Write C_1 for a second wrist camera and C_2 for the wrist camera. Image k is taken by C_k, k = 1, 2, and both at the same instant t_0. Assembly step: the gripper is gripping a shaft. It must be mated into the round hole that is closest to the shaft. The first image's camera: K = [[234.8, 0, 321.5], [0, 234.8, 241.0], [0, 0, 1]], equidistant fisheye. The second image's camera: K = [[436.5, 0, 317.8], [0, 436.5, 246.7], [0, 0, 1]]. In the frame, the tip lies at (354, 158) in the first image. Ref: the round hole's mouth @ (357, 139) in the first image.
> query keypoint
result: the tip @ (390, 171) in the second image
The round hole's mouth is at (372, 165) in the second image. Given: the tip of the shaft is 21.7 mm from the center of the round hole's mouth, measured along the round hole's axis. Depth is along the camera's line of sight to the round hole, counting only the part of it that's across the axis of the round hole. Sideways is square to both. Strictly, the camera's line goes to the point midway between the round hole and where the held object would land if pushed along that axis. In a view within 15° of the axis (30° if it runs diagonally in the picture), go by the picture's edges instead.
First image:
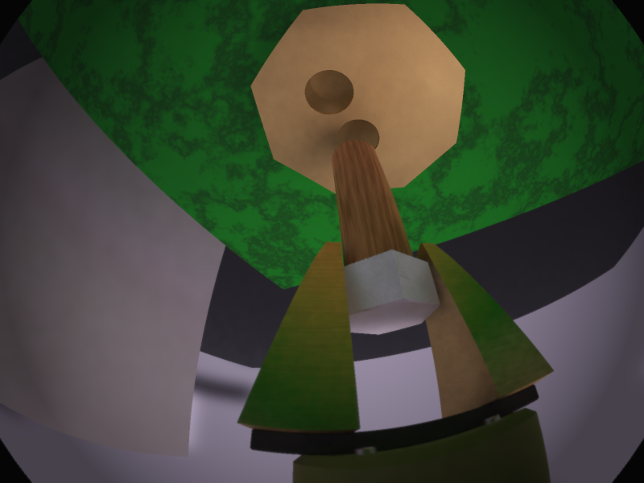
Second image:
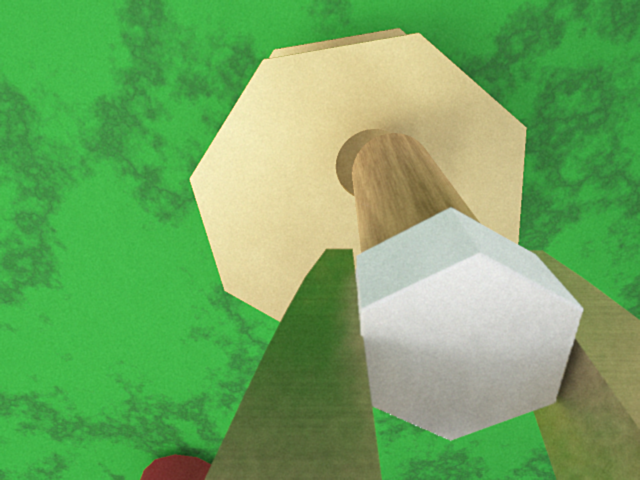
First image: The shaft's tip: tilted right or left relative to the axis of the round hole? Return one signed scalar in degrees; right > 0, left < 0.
-1
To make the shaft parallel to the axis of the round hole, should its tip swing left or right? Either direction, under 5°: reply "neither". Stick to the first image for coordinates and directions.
neither
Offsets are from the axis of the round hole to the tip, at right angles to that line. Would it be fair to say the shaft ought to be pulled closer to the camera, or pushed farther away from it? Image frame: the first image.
pulled
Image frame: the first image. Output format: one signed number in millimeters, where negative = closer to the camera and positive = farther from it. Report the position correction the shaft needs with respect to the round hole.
-3.1
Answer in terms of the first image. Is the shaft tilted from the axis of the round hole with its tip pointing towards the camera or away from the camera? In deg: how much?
2° towards
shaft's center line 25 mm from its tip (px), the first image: (359, 179)
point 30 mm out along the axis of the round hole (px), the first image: (363, 158)
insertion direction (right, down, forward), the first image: [0.00, -0.77, 0.64]
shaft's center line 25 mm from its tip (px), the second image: (398, 191)
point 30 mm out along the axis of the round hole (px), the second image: (380, 189)
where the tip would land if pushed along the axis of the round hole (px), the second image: (384, 155)
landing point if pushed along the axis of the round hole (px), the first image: (350, 144)
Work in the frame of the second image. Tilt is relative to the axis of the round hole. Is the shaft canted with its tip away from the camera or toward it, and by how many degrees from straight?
Tip away from the camera, 3°
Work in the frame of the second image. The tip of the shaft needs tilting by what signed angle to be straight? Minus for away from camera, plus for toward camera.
+3°
